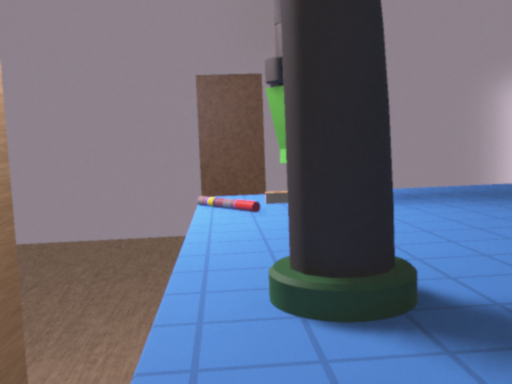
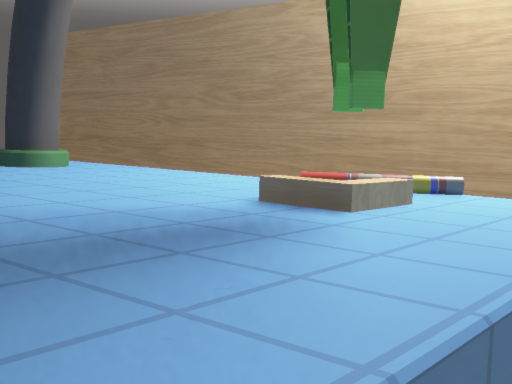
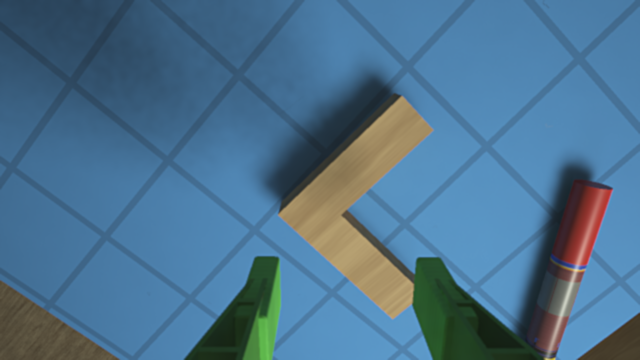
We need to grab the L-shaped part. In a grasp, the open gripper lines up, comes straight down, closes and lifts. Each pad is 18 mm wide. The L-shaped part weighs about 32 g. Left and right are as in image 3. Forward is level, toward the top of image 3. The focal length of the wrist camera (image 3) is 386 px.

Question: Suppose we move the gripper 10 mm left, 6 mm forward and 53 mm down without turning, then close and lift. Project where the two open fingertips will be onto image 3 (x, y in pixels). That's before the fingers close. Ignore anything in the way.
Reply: [271, 211] and [369, 212]

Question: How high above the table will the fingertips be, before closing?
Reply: 13 mm

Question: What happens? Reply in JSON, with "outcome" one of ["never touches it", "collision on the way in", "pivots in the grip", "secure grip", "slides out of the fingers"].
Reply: {"outcome": "secure grip"}

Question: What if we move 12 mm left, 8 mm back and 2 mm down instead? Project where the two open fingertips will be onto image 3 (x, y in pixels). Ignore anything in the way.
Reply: [250, 296] and [379, 297]

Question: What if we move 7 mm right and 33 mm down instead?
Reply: [303, 241] and [412, 242]

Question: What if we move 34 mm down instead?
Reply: [288, 240] and [396, 241]

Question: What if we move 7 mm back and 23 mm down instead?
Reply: [286, 267] and [399, 268]
